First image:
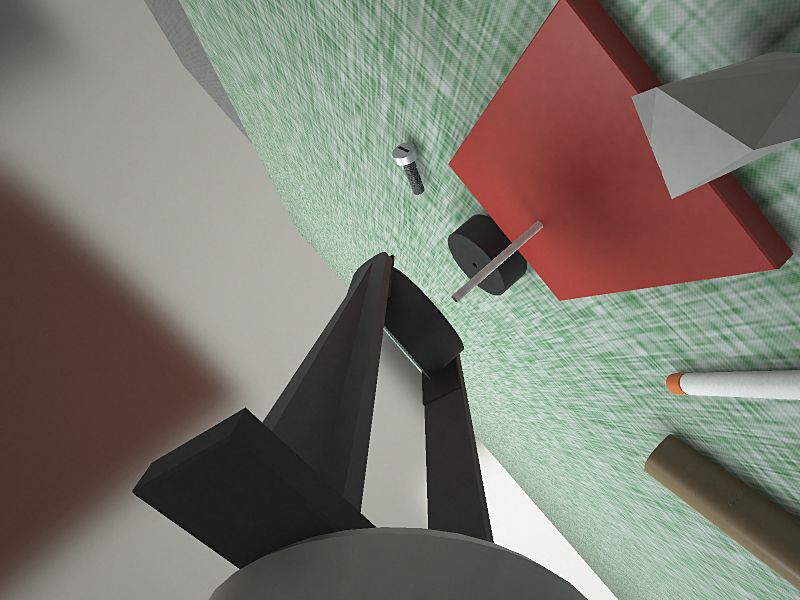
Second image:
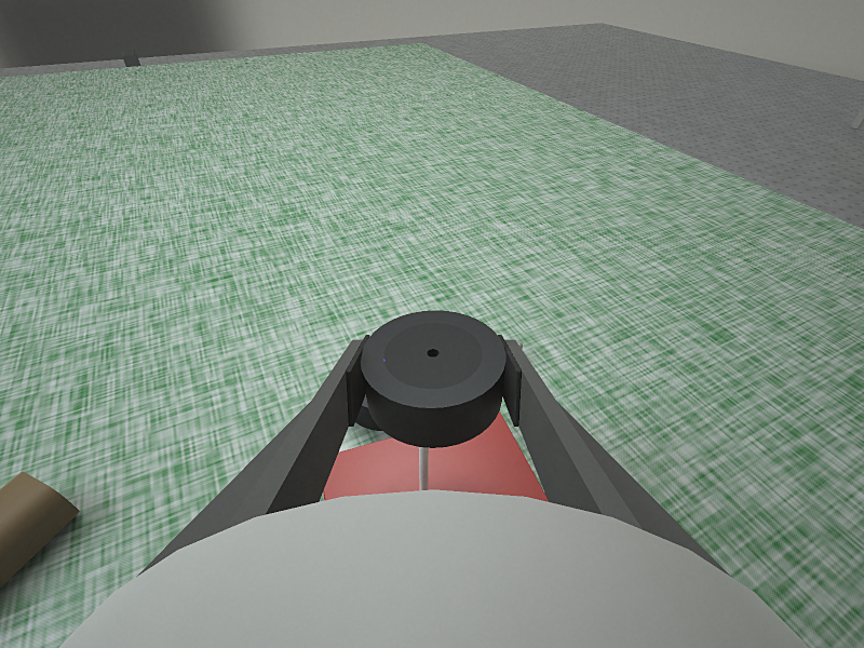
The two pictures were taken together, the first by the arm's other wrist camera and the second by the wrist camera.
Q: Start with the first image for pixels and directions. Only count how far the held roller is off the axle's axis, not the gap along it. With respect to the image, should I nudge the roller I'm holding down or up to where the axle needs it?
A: down
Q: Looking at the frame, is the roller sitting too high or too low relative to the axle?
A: Too high
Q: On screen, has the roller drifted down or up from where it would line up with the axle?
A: Up
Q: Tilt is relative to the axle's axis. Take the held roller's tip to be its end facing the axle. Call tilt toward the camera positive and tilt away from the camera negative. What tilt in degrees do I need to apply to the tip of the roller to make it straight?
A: -5°
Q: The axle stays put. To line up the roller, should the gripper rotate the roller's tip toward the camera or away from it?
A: Rotate the tip 5° away from the camera.
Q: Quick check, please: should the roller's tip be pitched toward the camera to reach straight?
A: No
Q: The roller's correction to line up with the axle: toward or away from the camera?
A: Toward
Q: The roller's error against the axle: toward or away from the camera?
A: Away
